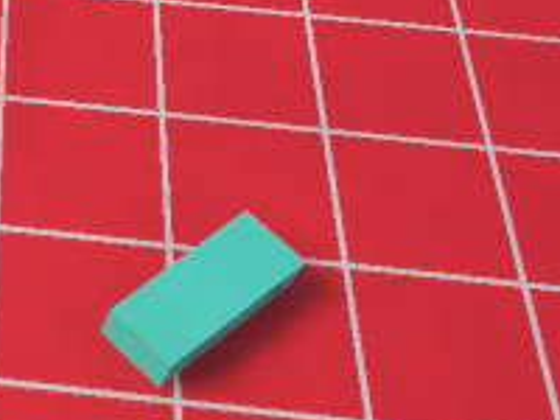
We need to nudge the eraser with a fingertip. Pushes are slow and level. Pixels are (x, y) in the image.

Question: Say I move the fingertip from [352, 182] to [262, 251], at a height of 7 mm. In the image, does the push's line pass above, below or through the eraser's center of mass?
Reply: Through it

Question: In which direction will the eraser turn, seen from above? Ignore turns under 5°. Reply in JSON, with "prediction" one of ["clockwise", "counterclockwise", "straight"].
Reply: {"prediction": "straight"}
